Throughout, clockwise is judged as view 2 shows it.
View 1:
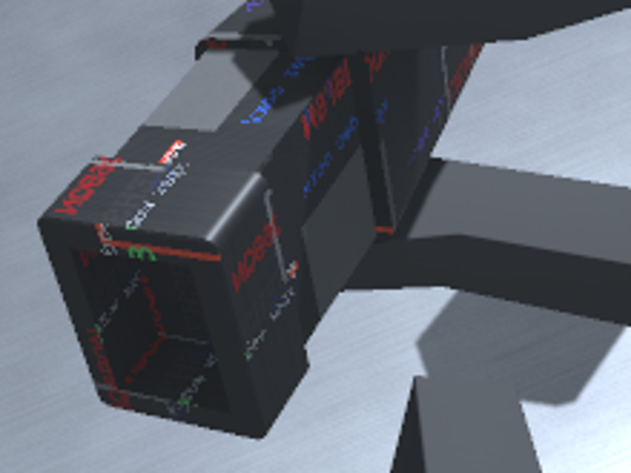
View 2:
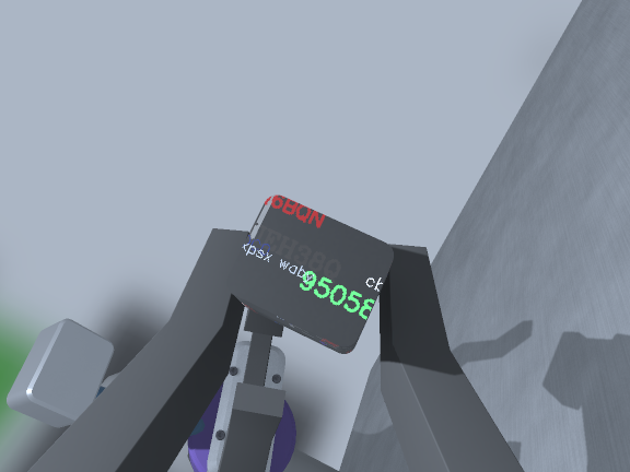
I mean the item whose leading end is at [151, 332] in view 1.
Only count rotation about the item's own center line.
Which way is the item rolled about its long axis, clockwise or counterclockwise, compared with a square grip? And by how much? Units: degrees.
20° clockwise
